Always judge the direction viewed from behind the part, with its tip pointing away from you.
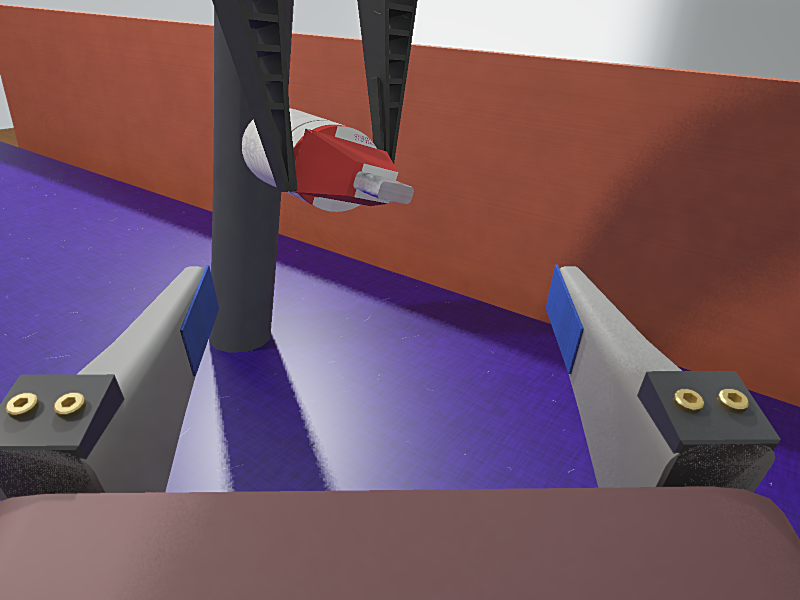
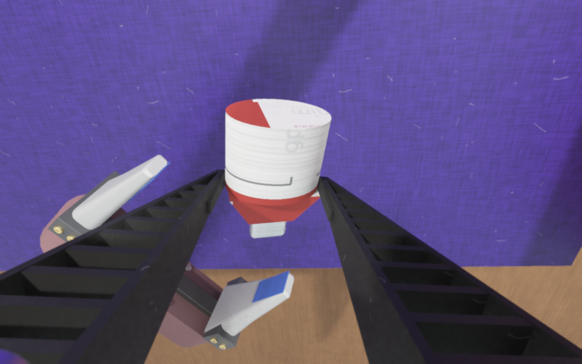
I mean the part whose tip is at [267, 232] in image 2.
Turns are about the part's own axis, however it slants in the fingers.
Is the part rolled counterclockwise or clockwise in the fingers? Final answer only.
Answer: counterclockwise
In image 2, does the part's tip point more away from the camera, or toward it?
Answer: away
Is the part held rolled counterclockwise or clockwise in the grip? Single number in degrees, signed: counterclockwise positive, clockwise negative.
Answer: +14
